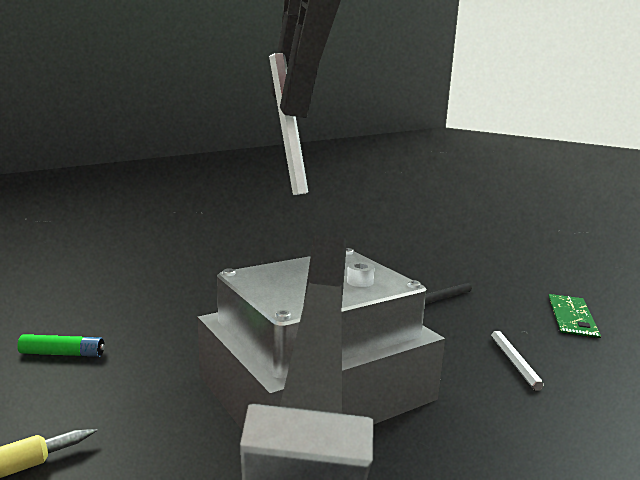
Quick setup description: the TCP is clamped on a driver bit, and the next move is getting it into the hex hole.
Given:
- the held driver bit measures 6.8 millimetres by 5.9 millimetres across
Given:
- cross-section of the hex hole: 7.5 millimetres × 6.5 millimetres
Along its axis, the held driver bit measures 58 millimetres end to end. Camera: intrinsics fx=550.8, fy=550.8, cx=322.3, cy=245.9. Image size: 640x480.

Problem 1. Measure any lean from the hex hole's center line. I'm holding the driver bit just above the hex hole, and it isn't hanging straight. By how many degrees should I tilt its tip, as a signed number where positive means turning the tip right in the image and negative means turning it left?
-12°

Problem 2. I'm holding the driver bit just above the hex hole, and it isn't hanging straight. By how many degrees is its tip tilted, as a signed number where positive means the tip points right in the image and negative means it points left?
12°

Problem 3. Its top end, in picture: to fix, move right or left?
right

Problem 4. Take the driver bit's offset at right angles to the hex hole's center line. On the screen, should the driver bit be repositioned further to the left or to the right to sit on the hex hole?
It should be repositioned further to the right.

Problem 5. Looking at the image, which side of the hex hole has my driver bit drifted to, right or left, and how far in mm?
Left, 29 mm

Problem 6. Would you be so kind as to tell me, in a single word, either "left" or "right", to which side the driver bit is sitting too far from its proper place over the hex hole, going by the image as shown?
left

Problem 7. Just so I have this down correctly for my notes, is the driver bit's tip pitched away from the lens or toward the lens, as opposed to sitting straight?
Toward

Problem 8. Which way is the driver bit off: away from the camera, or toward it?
toward
